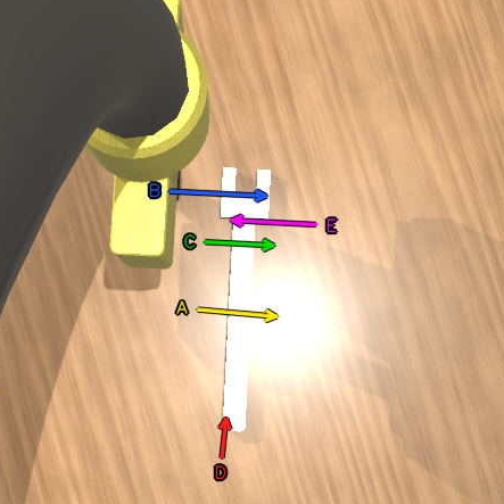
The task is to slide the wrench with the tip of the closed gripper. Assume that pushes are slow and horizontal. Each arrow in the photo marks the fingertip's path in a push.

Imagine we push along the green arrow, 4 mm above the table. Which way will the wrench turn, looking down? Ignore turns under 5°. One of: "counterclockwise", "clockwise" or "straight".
clockwise
